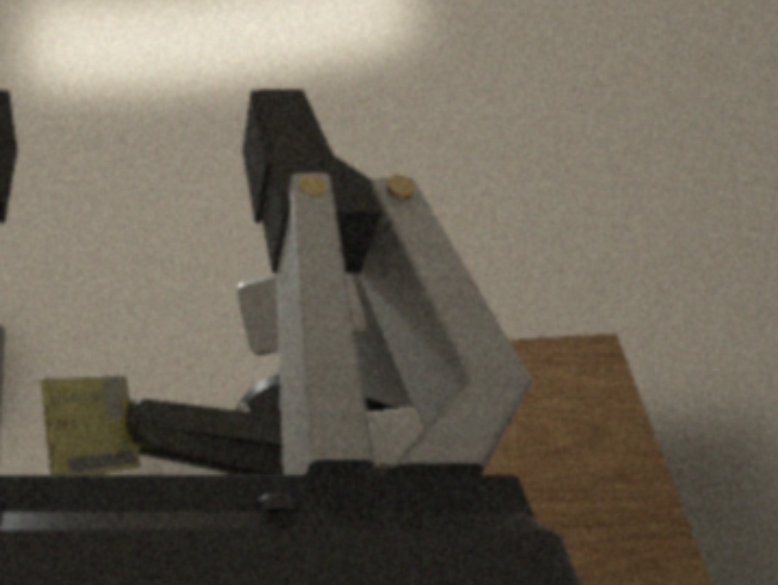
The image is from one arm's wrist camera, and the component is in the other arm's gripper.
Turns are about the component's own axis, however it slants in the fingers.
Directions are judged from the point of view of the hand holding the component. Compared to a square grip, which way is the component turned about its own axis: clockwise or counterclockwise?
clockwise

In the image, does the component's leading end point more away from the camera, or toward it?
toward
